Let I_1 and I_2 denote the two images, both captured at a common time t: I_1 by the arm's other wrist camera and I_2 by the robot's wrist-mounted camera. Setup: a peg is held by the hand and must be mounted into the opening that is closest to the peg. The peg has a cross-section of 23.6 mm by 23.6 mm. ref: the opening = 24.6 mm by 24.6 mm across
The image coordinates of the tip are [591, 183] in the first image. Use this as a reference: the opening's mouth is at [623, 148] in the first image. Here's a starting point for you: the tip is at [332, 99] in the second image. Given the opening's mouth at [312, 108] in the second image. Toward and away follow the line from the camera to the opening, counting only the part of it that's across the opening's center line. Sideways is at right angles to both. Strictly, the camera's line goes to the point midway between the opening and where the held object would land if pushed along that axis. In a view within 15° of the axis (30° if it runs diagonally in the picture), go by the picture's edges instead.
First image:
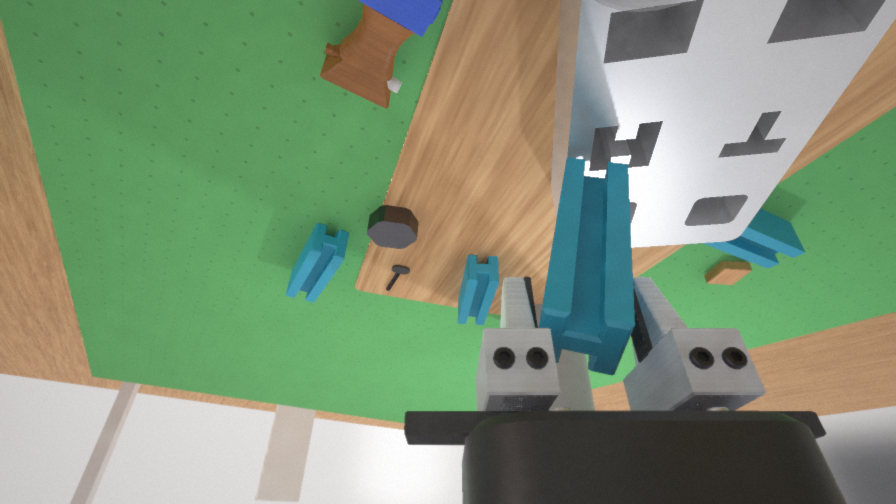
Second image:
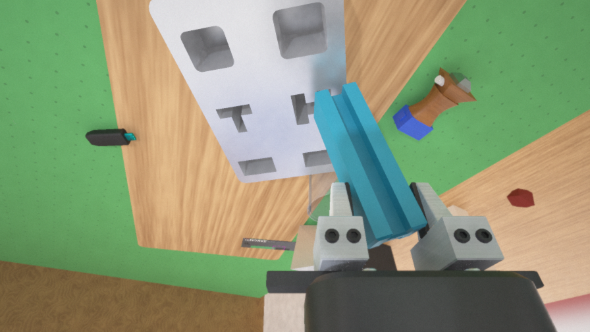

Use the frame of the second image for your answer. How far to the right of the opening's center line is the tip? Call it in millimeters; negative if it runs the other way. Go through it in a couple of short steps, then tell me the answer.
Tip at [332, 99], opening at [312, 108]
Gap along the axis ≈ 8.3 mm
Pushed straight in, it lands at [331, 90]
Its miss has a component of 20.7 px right
Scale that way ≈ 1.62 px/mm
Offset = 20.7 / 1.62 = 12.8 mm
Answer: 12.8
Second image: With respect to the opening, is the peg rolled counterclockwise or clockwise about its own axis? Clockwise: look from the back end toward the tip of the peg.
Clockwise
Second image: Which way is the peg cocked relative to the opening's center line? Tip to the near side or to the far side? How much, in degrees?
17° to the near side
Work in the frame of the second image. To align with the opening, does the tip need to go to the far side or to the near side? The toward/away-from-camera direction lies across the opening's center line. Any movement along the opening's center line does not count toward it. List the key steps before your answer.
The second image: tip at [332, 99], opening at [312, 108]
The first image: tip at [591, 183], opening at [623, 148]
Let g be the gap along the axis, d the offset away from the second image's camera, and s the offset to the right in the second image
s ≈ 12.8 mm
In the second image it looks -3.5 mm out along the axis: 0.62 g + 0.78 d - 0.04 s = -3.5
In the first image it looks 10.2 mm out along the axis: 0.74 g - 0.65 d - 0.2 s = 10.2
Solving: g = 8.2 mm, d = -10.3 mm
Answer: Far side
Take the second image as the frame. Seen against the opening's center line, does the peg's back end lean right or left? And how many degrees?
11° right
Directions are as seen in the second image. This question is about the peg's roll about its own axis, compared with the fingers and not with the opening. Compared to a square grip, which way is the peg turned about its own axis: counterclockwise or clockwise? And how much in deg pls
2° counterclockwise
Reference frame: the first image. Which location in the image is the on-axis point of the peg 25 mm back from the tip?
[588, 219]
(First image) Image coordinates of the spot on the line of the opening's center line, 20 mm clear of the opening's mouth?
[633, 185]
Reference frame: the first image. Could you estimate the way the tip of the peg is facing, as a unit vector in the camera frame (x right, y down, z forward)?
[0.28, -0.65, 0.71]
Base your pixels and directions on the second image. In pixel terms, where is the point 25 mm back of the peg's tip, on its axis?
[348, 134]
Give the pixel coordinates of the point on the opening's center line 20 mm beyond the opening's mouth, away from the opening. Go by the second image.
[315, 129]
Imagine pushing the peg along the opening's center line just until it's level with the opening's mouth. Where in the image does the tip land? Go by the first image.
[588, 169]
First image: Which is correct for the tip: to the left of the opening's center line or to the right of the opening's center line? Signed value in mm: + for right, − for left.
-14.9
